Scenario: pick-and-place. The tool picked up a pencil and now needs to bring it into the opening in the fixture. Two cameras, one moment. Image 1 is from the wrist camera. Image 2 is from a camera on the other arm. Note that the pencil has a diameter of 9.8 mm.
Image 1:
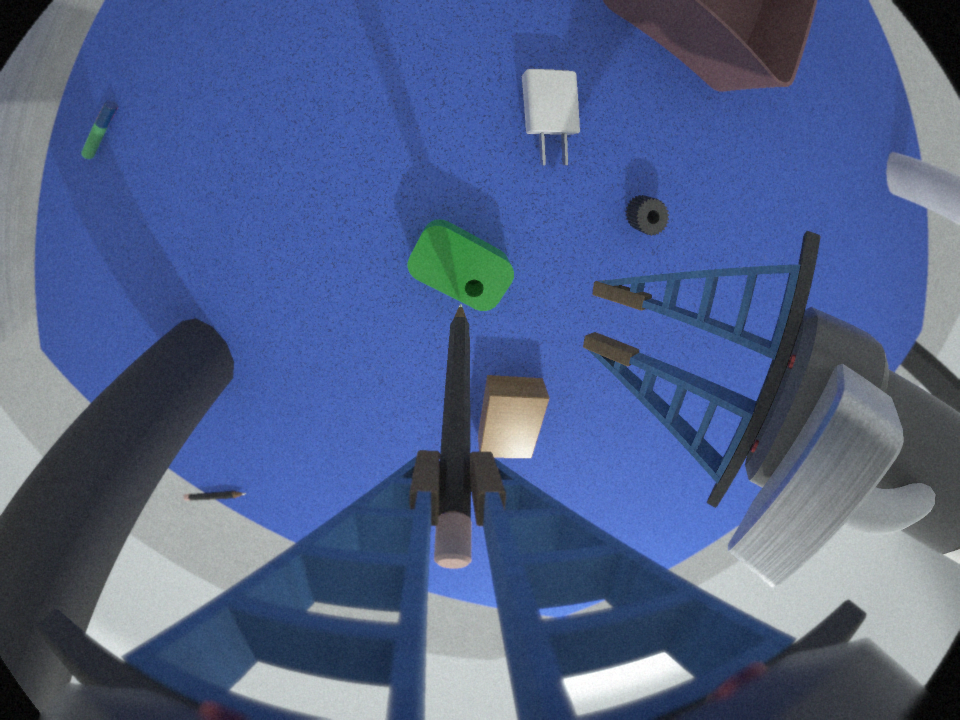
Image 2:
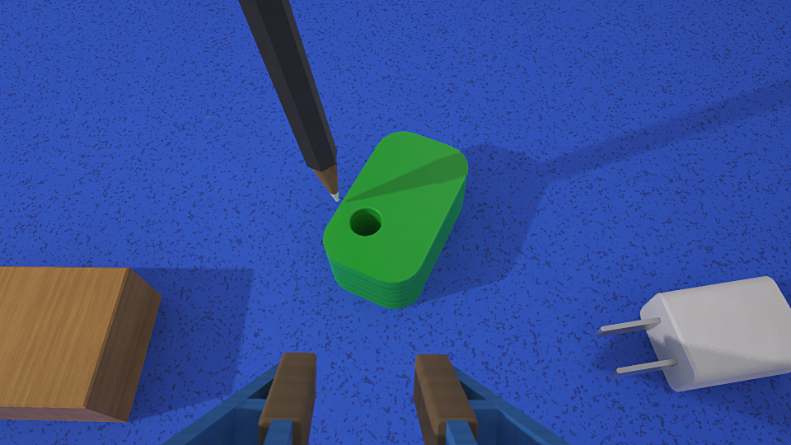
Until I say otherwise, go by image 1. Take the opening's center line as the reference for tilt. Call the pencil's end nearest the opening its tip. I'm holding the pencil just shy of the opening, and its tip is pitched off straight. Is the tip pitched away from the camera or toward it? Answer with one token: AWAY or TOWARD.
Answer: TOWARD
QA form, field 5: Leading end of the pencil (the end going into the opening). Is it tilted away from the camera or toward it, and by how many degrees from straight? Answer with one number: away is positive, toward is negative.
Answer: -4°
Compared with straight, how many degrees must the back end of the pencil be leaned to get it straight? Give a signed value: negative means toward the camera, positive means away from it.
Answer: -4°
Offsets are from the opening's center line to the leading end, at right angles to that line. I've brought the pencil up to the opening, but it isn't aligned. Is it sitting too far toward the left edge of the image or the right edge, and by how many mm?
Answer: The left edge, 8.0 mm
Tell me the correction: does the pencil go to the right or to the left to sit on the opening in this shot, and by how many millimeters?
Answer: To the right, 8.0 millimeters
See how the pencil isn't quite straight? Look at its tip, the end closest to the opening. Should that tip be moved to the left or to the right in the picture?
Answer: Left
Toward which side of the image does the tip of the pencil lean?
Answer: Right
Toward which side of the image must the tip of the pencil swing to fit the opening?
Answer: Left
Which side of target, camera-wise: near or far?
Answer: Far.
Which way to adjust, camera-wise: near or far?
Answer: Near.
